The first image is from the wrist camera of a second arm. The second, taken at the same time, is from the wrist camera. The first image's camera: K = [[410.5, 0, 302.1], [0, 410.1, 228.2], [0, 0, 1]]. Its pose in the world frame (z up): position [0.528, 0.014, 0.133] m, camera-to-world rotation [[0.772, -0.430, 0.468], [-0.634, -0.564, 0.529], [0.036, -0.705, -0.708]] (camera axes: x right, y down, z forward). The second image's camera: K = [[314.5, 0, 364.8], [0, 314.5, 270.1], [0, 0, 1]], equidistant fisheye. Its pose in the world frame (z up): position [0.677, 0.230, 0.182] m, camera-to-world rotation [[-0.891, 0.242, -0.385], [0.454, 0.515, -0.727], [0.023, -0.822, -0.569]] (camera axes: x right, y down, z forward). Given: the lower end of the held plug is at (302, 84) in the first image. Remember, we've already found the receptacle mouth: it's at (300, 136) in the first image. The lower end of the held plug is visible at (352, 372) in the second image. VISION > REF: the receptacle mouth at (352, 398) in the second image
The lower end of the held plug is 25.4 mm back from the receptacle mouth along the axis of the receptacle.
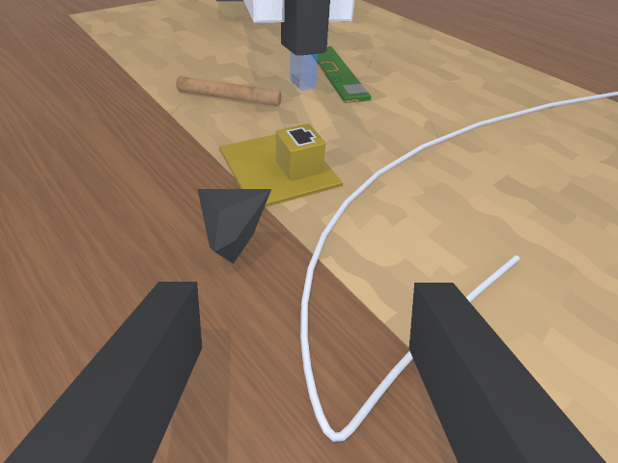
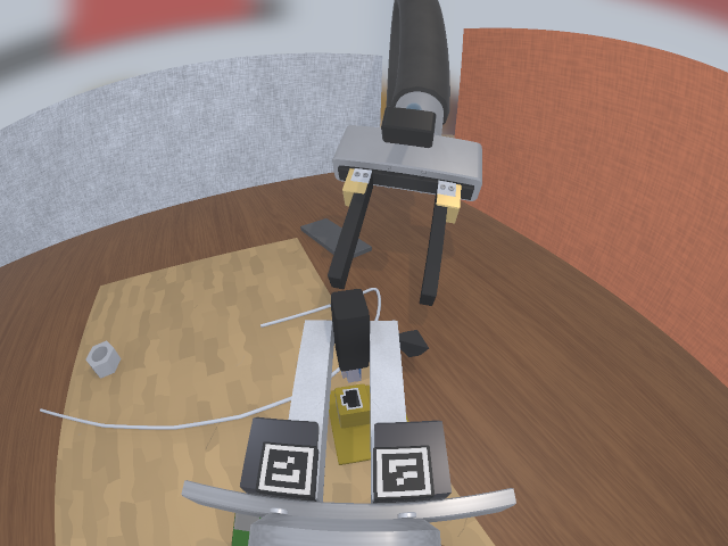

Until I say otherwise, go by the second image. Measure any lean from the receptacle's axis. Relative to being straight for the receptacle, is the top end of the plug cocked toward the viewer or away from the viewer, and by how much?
Toward the viewer, 4°
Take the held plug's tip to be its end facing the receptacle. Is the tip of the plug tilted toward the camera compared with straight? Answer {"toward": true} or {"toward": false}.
{"toward": false}
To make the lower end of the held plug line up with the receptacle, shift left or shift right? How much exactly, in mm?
0 mm
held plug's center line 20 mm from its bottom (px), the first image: (303, 35)
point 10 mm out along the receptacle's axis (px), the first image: (301, 117)
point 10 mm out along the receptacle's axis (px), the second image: (352, 389)
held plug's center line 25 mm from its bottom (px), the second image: (351, 343)
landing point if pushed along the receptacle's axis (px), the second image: (352, 398)
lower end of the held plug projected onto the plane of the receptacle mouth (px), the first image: (300, 136)
